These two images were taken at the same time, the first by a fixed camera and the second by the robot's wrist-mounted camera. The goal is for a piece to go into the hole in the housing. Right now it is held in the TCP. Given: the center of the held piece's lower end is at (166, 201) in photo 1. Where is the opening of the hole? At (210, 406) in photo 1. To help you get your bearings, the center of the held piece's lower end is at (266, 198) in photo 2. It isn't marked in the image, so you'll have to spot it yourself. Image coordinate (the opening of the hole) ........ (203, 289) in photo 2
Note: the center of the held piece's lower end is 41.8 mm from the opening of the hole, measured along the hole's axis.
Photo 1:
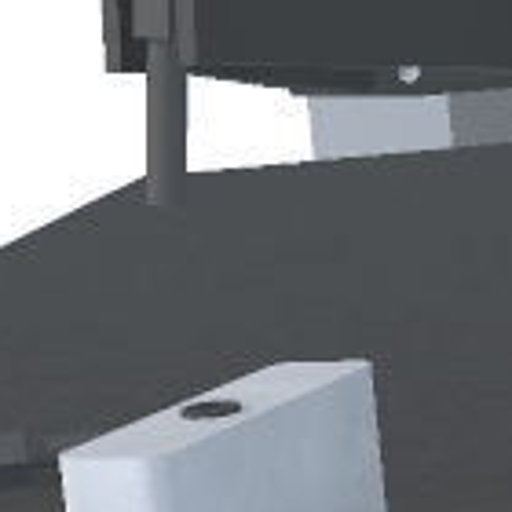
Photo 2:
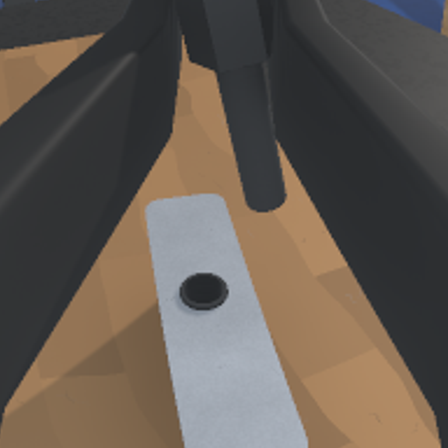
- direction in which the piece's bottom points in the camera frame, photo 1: [-0.03, 0.94, 0.34]
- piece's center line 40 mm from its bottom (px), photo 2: (230, 27)
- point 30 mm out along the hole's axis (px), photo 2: (198, 209)
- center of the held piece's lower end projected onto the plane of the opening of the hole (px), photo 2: (261, 316)
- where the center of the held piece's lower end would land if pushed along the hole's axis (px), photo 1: (189, 394)

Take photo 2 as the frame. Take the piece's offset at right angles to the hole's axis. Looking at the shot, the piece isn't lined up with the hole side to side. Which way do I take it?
Left

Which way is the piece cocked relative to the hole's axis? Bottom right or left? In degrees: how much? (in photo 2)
right, 10.0°

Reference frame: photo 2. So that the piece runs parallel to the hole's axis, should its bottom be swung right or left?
left

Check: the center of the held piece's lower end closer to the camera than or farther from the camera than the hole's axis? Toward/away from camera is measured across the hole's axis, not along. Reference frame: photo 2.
closer

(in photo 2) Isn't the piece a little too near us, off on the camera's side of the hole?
Yes
